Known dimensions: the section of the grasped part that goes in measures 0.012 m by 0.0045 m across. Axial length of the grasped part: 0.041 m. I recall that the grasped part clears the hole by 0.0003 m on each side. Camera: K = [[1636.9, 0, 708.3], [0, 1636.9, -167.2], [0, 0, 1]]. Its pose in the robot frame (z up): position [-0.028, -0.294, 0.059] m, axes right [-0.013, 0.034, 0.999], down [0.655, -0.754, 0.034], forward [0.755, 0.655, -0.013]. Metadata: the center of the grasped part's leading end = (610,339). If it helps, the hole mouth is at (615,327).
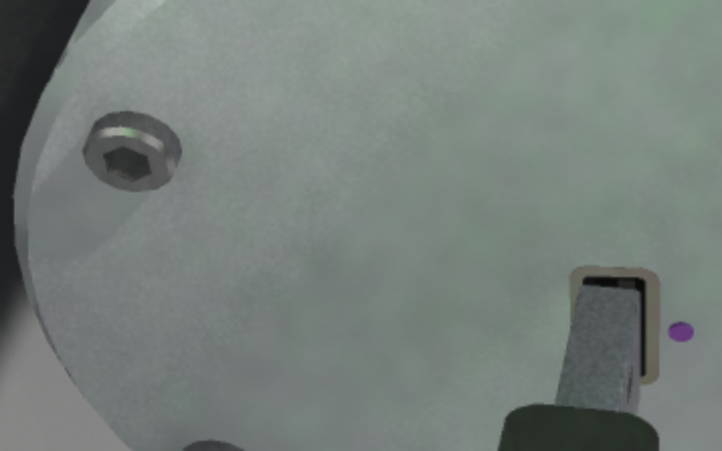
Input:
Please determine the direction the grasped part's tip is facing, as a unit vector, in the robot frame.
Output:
[0.26, 0.96, 0.07]
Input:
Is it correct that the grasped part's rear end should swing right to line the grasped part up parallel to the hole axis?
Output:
yes
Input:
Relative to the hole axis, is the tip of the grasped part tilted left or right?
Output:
right
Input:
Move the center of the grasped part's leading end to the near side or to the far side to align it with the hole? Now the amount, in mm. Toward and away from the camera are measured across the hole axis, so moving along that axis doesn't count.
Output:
far side, 7.9 mm
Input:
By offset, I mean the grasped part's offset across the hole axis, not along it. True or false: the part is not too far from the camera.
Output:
True
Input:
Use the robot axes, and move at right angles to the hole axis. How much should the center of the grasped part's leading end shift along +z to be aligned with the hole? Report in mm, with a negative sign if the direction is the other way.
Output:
-0.3
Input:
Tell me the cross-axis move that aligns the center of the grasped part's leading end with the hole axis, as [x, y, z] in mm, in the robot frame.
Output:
[7.7, -1.9, -0.3]
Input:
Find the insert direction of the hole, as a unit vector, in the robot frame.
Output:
[0.24, 0.97, 0.00]
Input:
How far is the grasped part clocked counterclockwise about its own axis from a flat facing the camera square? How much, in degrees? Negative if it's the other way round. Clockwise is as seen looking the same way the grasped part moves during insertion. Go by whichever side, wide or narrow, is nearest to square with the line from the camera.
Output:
7
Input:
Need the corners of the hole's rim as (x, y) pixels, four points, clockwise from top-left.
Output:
(582,274), (646,277), (646,377), (586,374)
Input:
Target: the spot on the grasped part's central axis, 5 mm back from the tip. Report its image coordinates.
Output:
(600,395)
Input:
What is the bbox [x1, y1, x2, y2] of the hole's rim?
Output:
[582, 274, 646, 377]
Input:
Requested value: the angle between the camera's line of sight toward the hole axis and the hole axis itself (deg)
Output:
52 degrees
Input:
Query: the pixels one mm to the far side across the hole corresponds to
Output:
7.9
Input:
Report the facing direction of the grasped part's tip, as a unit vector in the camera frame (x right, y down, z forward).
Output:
[0.10, -0.56, 0.82]
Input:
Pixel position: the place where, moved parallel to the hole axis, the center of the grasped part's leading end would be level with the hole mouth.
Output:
(618,262)
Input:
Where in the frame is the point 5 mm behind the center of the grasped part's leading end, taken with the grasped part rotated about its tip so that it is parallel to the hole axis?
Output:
(605,396)
